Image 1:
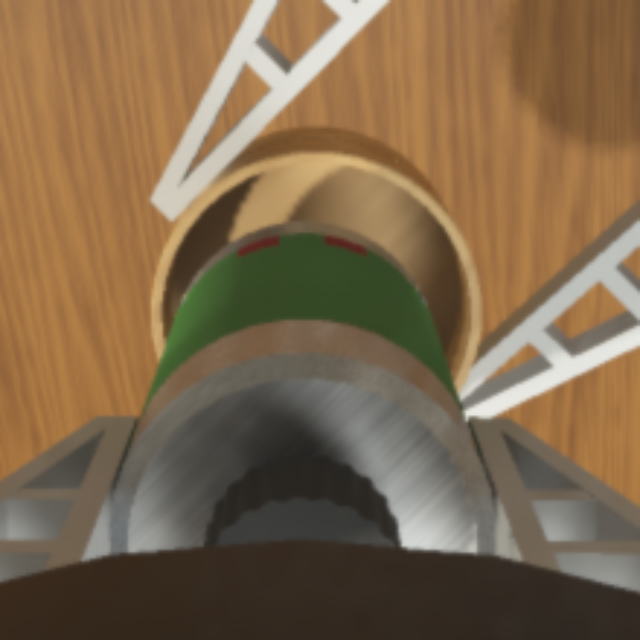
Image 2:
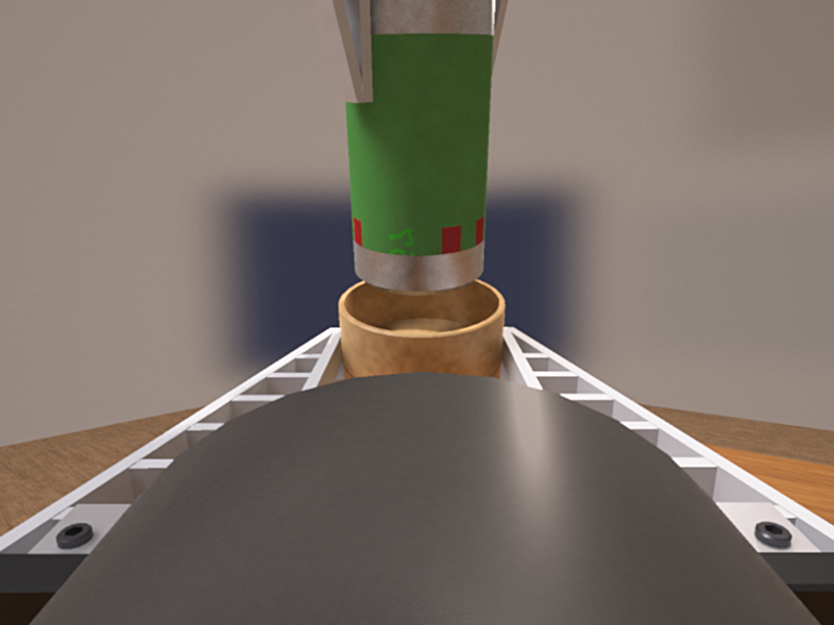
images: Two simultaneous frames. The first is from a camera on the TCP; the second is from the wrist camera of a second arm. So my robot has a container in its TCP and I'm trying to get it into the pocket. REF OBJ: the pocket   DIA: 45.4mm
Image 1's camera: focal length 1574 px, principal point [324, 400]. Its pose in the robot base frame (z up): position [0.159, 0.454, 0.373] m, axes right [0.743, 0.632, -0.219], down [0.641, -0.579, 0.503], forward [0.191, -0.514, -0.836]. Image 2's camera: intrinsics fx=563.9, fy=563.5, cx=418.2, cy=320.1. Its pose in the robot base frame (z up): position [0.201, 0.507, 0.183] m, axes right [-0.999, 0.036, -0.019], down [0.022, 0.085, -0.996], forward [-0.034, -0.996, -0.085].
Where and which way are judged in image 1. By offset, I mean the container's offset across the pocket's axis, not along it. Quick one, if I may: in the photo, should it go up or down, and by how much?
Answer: Up, 3 mm
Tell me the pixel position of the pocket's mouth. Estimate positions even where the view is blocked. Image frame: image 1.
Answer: [316, 317]
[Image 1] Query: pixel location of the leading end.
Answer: [303, 348]
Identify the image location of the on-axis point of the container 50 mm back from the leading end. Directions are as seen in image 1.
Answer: [303, 456]
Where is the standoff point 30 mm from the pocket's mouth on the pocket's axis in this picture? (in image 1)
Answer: [318, 369]
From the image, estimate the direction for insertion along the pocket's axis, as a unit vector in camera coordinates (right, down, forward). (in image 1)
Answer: [-0.01, -0.27, 0.96]
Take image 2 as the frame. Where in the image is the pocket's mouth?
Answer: [421, 299]
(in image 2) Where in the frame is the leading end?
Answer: [419, 273]
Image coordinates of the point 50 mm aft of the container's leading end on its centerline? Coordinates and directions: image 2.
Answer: [417, 90]
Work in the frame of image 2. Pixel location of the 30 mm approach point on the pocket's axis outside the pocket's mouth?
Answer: [421, 197]
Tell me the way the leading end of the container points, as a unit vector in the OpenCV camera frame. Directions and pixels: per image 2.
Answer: [0.01, 0.91, 0.42]
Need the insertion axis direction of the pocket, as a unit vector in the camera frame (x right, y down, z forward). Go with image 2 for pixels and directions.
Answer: [0.01, 0.91, 0.42]
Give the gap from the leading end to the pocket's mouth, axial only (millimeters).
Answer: 7 mm
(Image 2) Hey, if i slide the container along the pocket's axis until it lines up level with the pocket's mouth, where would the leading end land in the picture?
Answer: [419, 294]
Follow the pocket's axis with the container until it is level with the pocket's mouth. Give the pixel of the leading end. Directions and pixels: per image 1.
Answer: [303, 337]
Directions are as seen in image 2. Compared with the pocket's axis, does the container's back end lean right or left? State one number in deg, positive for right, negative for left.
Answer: 0
